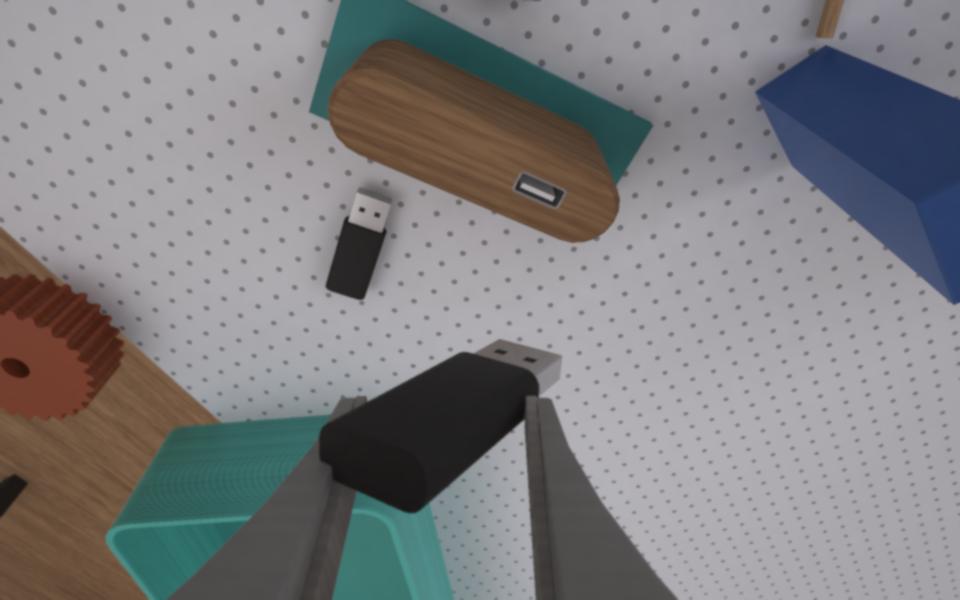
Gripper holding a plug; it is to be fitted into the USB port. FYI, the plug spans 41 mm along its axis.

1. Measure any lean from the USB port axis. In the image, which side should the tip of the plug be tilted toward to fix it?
Left
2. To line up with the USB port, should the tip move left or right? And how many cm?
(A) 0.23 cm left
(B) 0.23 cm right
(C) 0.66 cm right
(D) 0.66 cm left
C
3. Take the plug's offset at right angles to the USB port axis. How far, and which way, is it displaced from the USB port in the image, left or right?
6.6 mm left
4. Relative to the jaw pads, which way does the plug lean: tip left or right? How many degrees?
right, 29 degrees
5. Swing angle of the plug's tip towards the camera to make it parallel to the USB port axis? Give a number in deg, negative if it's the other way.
24
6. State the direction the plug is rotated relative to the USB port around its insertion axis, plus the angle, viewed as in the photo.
counterclockwise, 25°
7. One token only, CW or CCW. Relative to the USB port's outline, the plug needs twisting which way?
CW
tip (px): [528, 358]
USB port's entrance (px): [539, 190]
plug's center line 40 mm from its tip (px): [376, 462]
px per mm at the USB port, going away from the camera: 3.5
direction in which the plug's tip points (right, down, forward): [0.48, -0.20, 0.85]
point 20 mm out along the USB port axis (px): [545, 224]
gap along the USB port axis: 6.75 cm
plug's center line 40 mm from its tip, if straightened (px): [548, 584]
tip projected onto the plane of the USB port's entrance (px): [515, 196]
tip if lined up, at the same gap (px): [567, 351]
